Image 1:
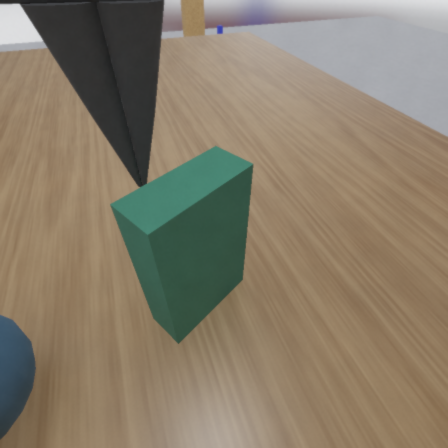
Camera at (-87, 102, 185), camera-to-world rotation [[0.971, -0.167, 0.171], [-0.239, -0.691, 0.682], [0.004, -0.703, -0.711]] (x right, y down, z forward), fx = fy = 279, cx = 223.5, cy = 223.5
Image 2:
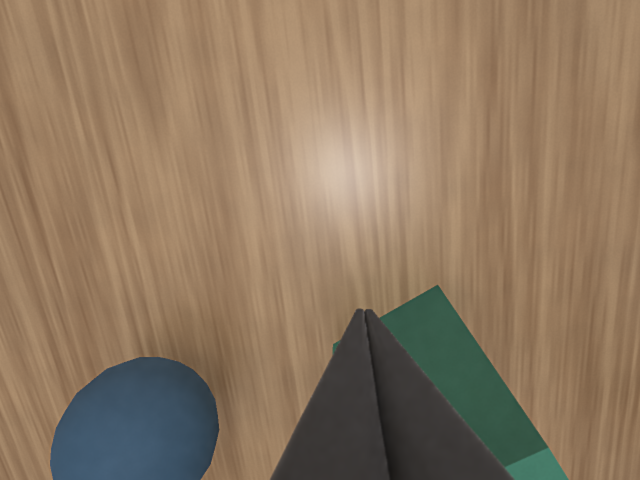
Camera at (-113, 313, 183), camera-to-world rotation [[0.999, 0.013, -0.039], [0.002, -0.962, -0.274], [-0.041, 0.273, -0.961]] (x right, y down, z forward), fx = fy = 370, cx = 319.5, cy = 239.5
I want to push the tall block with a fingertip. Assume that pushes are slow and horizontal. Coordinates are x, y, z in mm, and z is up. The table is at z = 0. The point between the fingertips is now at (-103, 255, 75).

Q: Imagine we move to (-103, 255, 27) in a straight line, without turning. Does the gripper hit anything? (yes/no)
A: no

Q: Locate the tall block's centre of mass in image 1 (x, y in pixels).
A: (195, 253)
